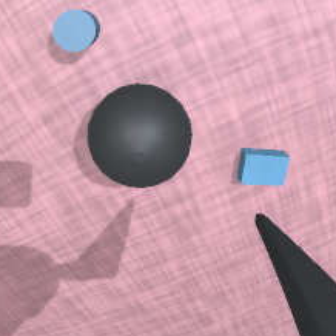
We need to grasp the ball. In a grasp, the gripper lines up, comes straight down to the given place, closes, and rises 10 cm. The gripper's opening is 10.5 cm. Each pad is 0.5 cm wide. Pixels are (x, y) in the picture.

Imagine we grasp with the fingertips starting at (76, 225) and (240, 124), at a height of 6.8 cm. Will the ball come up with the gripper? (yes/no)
no
